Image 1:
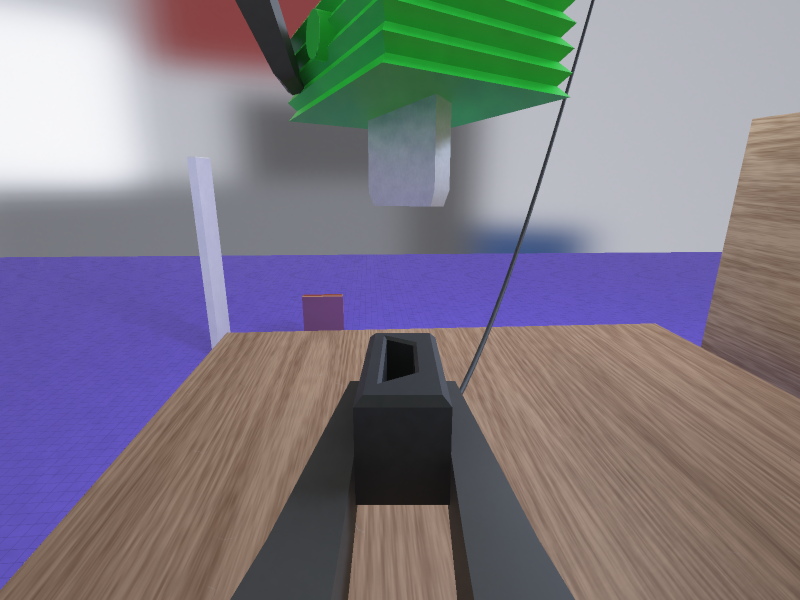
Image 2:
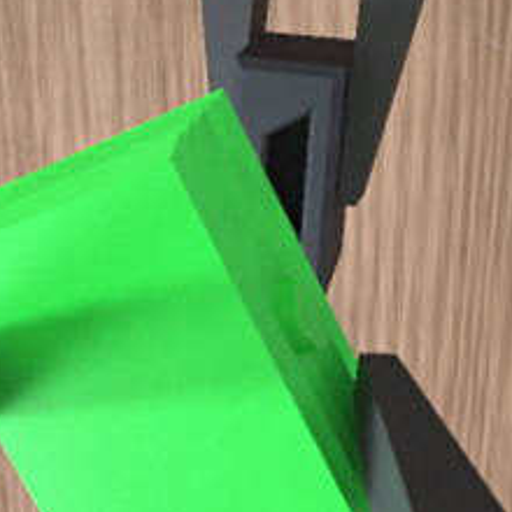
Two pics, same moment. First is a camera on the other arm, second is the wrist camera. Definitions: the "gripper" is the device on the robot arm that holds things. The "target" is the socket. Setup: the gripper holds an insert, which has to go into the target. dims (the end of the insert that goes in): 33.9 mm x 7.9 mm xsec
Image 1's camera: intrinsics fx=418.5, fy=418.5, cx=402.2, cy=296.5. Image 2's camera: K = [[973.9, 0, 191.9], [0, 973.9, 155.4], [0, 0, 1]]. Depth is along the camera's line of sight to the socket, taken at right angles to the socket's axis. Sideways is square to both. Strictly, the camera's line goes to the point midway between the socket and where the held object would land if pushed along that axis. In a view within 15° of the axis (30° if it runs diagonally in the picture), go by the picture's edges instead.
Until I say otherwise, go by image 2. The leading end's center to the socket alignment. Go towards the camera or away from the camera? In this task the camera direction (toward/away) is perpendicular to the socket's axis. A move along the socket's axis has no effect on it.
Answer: away

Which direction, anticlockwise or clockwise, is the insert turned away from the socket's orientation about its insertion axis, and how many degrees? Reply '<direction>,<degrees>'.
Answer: anticlockwise,30

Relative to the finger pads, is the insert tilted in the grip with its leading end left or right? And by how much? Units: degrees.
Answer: right, 17 degrees
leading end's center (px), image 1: (410, 206)
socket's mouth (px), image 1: (399, 355)
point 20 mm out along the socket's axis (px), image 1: (399, 288)
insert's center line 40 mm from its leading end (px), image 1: (411, 34)
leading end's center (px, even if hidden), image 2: (217, 258)
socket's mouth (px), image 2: (283, 192)
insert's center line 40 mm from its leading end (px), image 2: (138, 382)
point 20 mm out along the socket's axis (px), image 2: (262, 229)
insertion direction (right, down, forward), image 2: [0.28, -0.32, 0.91]
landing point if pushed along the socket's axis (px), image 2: (270, 174)
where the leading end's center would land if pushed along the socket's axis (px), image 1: (409, 360)
